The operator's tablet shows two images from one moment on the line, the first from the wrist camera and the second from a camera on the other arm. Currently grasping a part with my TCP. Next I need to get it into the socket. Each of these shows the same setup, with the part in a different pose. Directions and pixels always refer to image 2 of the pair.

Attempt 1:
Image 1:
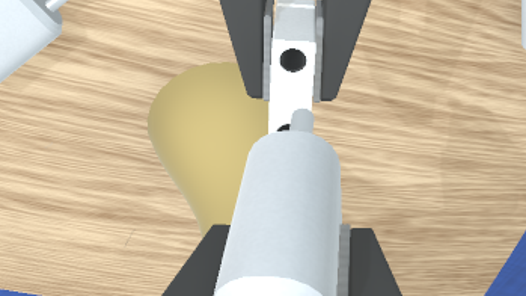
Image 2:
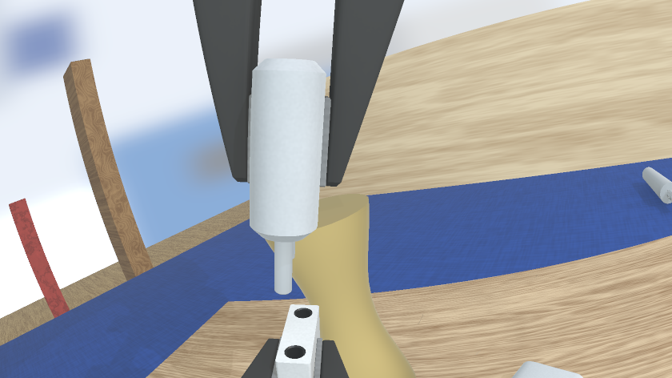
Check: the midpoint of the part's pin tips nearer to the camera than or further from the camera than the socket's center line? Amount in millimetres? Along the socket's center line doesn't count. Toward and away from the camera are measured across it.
3.3 mm further
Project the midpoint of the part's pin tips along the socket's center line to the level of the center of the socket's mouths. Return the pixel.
(289, 325)
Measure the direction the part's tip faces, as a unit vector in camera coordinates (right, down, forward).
[-0.06, 0.97, 0.24]

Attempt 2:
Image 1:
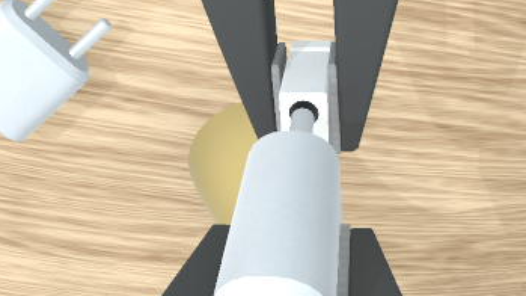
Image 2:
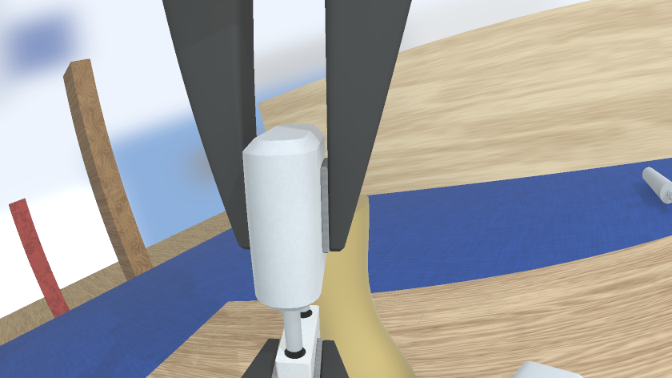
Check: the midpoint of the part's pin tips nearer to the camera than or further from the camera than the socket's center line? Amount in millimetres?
0.3 mm nearer
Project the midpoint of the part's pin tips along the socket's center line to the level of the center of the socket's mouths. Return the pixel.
(299, 331)
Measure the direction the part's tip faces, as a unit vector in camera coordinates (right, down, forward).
[0.02, 0.97, 0.23]

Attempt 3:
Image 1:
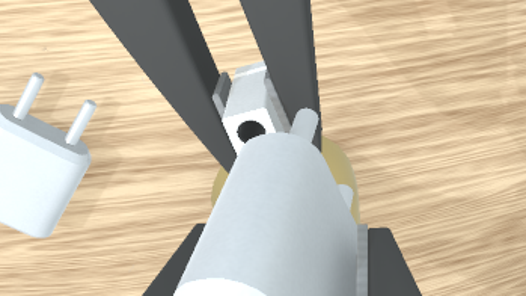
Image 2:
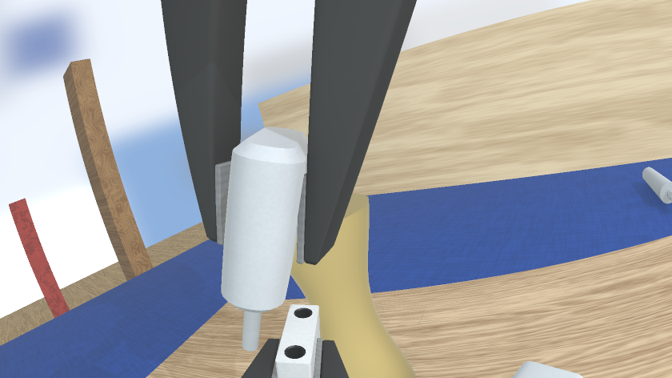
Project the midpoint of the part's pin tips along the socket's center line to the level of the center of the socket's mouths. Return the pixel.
(256, 330)
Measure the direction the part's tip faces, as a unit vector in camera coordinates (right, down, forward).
[-0.17, 0.96, 0.23]

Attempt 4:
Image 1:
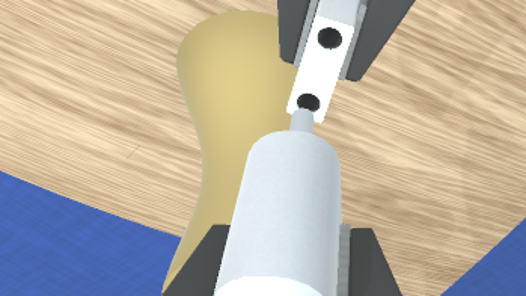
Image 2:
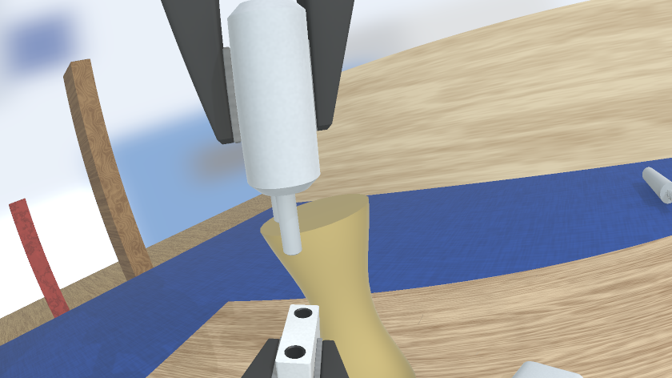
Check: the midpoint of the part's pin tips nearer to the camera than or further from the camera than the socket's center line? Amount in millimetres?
1.3 mm further
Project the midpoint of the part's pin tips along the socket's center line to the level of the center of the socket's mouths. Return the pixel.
(293, 328)
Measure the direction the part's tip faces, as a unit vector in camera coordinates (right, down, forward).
[0.08, 0.95, 0.31]

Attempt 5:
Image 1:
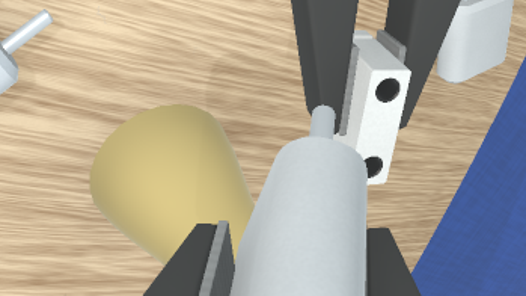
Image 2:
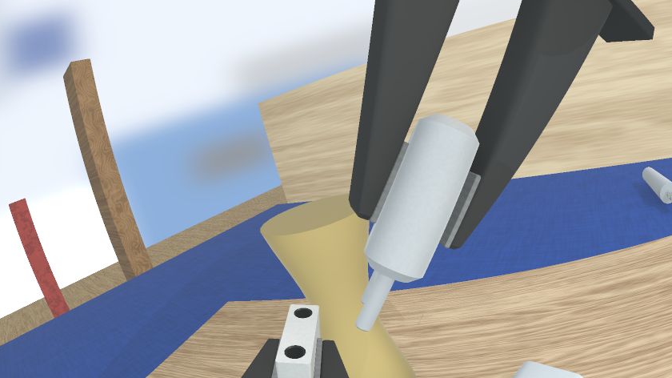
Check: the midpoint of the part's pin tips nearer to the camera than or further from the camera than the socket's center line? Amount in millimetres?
0.8 mm nearer
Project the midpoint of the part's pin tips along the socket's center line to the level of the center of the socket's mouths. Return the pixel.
(363, 331)
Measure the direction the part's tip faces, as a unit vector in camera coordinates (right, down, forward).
[-0.38, 0.92, 0.06]

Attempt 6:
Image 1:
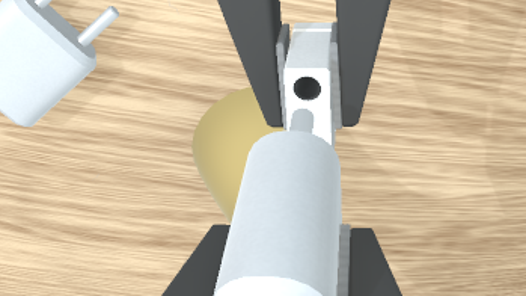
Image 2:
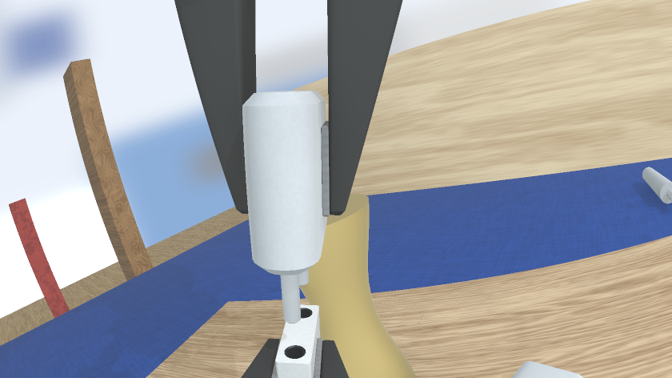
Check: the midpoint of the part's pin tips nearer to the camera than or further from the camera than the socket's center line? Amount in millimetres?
0.0 mm
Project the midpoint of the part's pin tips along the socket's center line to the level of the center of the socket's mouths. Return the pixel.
(299, 331)
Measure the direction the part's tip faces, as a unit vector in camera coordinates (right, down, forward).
[0.01, 0.97, 0.24]
